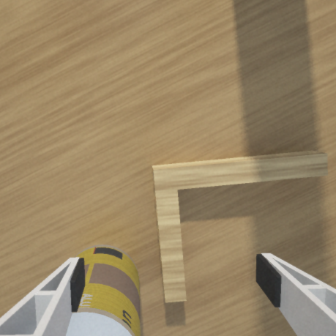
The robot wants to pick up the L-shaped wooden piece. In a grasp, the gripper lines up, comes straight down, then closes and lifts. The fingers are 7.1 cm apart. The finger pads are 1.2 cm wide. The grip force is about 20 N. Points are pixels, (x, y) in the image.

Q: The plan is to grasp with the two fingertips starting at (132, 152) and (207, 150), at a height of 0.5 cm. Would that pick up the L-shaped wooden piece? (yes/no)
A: no
